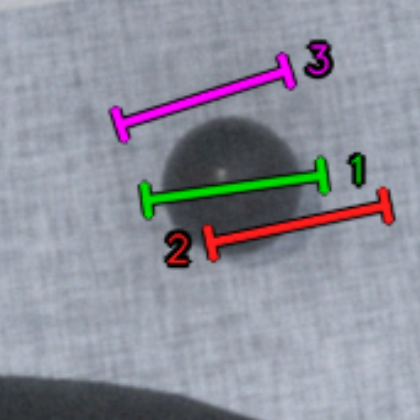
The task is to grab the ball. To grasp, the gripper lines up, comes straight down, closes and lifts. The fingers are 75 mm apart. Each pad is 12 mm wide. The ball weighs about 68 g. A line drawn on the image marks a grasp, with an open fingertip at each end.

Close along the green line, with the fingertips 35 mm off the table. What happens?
It's held firmly, and lifts cleanly.
